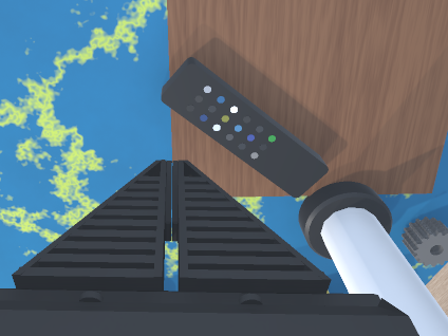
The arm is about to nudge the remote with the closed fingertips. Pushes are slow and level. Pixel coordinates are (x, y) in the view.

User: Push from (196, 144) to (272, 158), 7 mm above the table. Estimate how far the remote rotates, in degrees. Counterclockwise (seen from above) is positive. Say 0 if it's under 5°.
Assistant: 13
